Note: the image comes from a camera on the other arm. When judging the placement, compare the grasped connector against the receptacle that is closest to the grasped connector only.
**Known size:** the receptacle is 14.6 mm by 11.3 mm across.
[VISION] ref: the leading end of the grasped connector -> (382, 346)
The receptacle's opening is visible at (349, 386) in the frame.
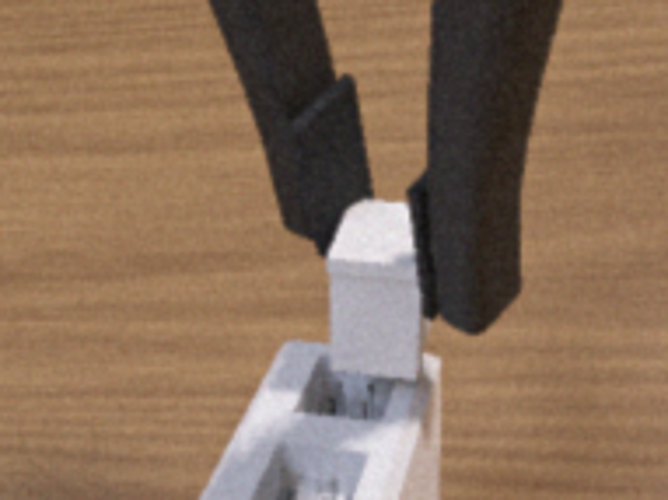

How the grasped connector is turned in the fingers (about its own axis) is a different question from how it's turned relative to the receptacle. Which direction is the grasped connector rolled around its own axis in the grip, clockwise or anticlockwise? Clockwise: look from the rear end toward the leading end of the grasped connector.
anticlockwise
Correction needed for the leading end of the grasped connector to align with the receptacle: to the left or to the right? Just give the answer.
left
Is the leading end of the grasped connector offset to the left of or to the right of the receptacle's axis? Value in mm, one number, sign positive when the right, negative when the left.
4.4
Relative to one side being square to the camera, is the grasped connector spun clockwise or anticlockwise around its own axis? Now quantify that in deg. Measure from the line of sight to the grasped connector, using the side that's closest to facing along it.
clockwise, 9°
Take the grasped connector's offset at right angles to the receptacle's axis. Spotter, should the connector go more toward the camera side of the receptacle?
Yes
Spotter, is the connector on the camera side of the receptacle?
No
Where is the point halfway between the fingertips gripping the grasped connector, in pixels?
(398, 261)
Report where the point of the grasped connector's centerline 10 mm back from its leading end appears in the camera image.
(384, 280)
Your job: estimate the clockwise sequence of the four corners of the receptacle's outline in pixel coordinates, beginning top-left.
(320, 353), (403, 362), (381, 422), (292, 412)
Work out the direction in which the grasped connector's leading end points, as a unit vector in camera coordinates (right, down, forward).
[0.02, 0.85, 0.52]
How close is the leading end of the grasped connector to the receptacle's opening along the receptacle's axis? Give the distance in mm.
3.8 mm
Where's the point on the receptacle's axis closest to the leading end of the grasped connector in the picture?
(348, 361)
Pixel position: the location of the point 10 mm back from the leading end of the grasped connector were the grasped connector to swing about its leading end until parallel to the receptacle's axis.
(382, 277)
